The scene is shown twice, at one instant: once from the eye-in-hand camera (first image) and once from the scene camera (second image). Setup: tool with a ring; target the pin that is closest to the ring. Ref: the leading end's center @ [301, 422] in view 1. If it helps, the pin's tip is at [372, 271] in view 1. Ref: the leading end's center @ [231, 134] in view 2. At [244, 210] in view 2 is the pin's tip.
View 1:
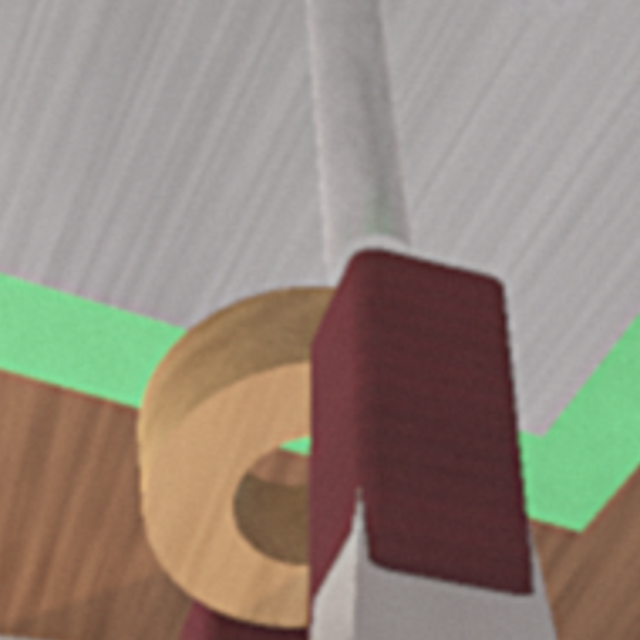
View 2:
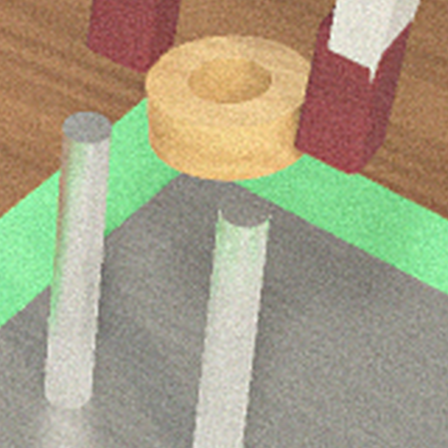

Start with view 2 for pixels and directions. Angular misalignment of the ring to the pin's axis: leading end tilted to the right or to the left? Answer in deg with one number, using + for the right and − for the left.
7
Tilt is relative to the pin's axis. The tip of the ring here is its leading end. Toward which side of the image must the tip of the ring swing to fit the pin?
Left
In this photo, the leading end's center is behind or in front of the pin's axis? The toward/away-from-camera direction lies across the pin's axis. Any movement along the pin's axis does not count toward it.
in front
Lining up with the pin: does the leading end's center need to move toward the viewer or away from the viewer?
away
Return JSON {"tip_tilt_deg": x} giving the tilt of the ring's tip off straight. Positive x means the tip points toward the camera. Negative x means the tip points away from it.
{"tip_tilt_deg": 6}
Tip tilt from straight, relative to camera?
6° toward the camera.
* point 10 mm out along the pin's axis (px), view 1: [380, 352]
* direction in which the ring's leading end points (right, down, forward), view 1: [-0.13, -0.67, 0.74]
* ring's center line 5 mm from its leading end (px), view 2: [230, 105]
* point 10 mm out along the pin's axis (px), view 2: [250, 160]
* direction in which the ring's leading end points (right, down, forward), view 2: [0.09, 0.81, 0.58]
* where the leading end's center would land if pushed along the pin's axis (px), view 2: [220, 236]
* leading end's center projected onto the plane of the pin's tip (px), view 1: [293, 250]
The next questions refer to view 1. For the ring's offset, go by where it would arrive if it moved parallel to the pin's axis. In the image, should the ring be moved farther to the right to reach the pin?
Yes
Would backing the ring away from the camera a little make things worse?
No
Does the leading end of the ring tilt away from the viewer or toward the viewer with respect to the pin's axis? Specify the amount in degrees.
away, 7 degrees
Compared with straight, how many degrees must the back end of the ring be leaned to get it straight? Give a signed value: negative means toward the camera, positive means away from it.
+7°
